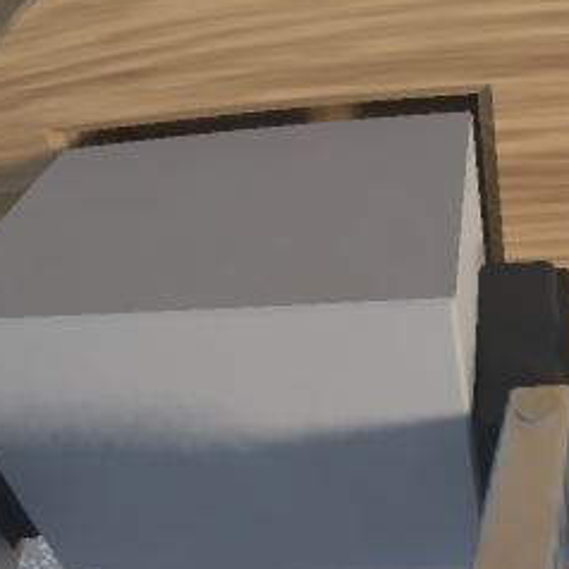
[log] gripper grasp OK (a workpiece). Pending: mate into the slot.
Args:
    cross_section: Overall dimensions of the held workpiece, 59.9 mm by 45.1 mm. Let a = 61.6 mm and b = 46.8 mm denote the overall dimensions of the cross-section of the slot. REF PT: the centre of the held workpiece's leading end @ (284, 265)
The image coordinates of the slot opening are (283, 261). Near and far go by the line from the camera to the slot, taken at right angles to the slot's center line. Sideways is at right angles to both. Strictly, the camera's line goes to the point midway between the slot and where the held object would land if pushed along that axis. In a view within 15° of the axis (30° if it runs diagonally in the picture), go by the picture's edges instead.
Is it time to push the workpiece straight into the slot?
Yes. It's lined up and straight, so push it straight in.
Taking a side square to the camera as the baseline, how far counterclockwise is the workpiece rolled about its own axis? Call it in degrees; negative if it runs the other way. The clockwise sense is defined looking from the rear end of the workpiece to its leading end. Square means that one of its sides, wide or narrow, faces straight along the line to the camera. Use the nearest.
29
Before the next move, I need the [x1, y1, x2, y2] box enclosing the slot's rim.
[59, 99, 501, 383]
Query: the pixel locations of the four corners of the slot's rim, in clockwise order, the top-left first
(59, 139), (477, 99), (501, 372), (147, 383)
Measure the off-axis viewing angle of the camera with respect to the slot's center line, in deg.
36
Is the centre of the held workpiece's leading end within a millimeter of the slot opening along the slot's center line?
Yes
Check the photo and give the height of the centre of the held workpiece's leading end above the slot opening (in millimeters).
0
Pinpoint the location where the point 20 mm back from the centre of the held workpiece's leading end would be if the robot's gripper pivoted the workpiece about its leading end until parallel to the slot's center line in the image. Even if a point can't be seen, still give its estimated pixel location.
(252, 351)
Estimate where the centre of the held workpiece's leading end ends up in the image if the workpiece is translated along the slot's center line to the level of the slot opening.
(284, 264)
